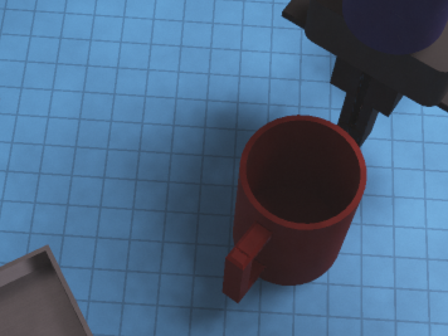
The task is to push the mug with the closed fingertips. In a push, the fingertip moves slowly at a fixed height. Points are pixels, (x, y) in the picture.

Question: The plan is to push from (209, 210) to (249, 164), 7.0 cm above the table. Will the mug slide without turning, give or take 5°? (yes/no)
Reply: no
